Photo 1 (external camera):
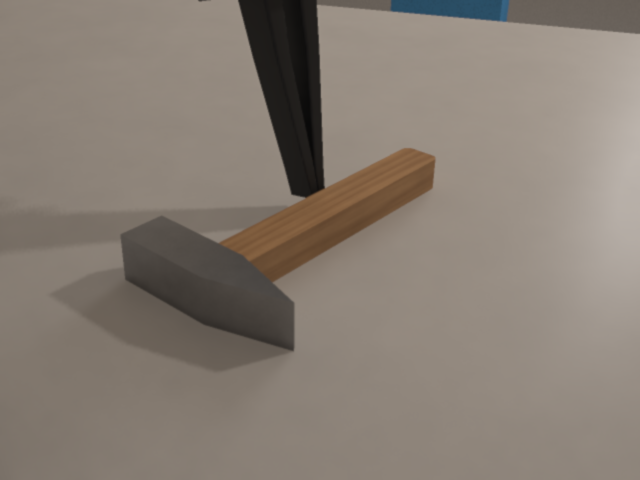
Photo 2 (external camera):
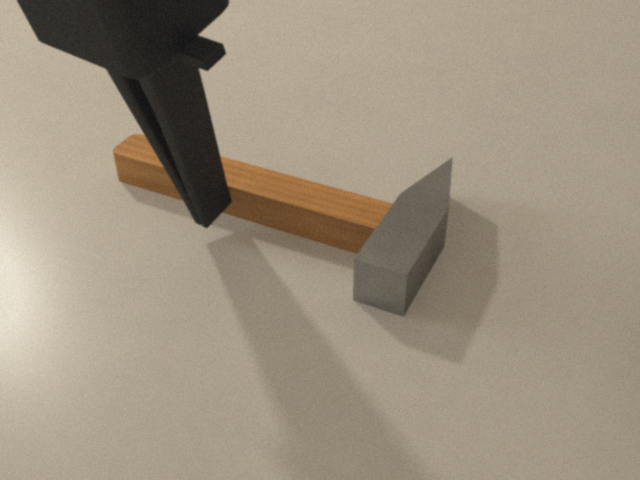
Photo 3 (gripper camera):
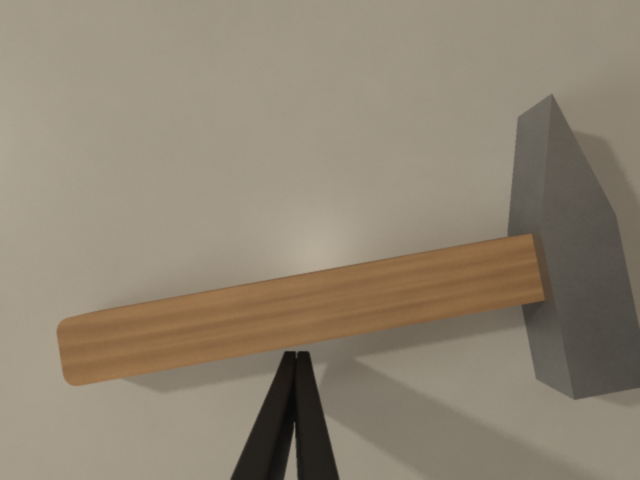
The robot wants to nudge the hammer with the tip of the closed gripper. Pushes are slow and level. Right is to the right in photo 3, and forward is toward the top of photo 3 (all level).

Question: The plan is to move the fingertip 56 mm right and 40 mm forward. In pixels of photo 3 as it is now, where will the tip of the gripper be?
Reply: (446, 268)

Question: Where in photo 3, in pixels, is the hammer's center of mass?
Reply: (540, 273)

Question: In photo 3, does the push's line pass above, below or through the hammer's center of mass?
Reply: Above it

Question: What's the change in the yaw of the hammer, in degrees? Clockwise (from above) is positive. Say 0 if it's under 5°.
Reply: 29
